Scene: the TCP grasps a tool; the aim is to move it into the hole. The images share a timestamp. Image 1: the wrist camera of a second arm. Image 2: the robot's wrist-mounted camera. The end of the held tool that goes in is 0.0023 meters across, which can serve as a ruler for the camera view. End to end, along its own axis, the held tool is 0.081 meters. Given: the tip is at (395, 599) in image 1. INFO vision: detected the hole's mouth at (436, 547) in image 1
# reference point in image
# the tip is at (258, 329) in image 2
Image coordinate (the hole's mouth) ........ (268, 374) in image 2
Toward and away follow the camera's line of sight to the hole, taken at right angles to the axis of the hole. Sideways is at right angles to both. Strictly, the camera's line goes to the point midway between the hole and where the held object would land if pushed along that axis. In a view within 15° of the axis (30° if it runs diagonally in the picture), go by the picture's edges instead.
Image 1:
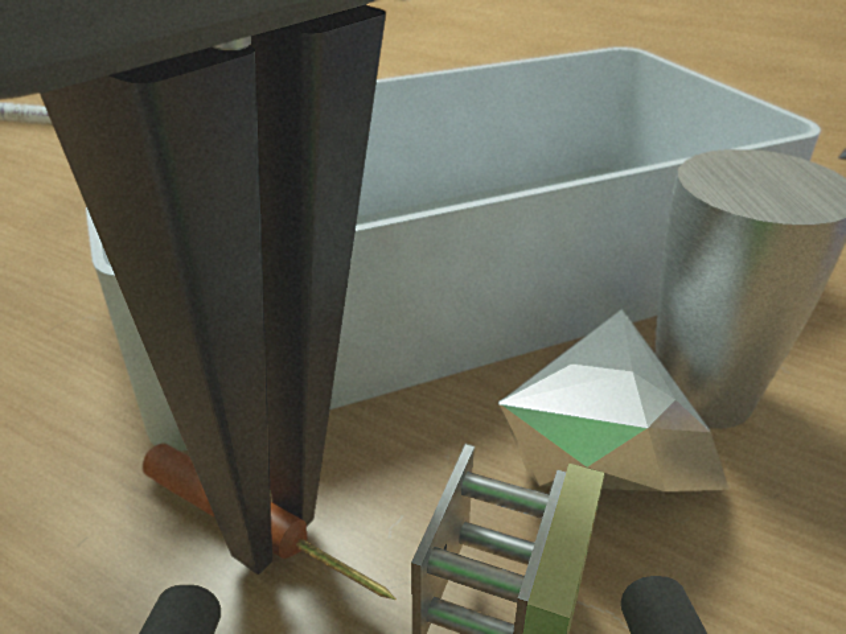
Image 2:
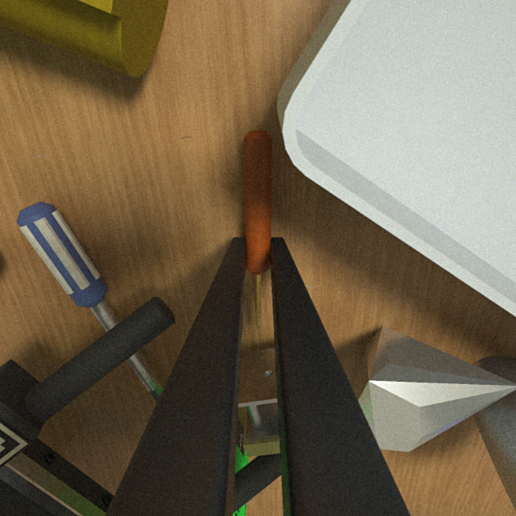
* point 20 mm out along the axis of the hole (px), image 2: (257, 334)
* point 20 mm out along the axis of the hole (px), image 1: (347, 518)
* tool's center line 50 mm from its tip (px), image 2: (257, 219)
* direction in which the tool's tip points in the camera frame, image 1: [0.83, 0.29, -0.47]
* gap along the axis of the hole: 8 mm
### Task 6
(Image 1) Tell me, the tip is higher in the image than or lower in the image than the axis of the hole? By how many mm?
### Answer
lower, 12 mm
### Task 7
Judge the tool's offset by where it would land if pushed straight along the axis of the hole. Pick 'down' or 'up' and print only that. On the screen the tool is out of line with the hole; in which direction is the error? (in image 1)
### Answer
down
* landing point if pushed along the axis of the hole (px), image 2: (261, 343)
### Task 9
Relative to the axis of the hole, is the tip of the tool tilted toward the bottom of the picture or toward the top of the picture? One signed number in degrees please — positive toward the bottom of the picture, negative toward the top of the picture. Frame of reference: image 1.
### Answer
9
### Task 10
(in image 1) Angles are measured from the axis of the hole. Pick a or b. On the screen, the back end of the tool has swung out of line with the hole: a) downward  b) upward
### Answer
b
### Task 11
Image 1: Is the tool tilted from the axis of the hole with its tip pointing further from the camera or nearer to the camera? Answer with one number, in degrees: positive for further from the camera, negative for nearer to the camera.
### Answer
-9
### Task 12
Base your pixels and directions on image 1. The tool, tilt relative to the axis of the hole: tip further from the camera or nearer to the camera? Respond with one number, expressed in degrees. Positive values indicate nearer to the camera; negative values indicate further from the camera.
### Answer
9
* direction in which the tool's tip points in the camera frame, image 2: [0.00, 0.91, 0.42]
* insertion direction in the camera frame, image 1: [0.93, 0.21, -0.29]
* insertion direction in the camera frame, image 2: [0.22, 0.87, 0.44]
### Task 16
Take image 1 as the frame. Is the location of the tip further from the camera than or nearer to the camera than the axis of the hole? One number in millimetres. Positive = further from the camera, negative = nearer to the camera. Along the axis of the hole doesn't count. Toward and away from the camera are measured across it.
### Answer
14
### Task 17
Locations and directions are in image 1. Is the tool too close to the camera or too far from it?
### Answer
Too far
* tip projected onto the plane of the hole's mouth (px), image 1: (430, 611)
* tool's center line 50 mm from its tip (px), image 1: (233, 504)
